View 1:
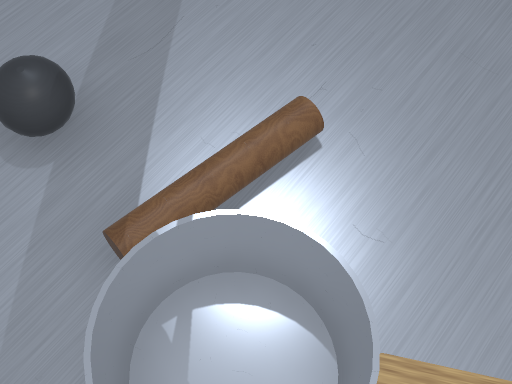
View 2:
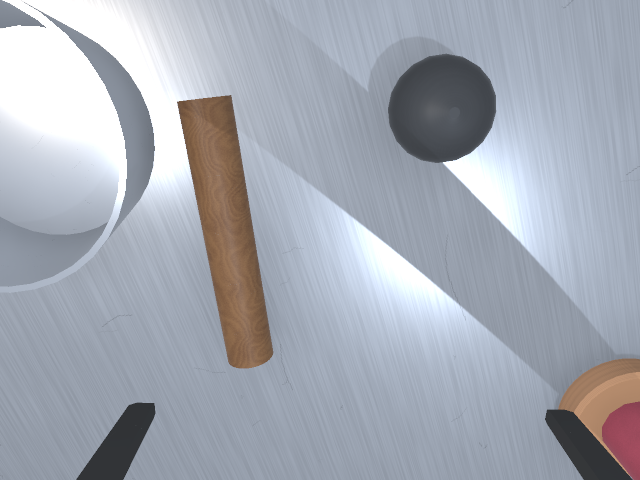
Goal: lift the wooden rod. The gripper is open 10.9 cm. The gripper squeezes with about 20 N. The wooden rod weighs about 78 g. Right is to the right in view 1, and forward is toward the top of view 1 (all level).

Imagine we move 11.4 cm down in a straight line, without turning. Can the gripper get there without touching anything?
Yes.
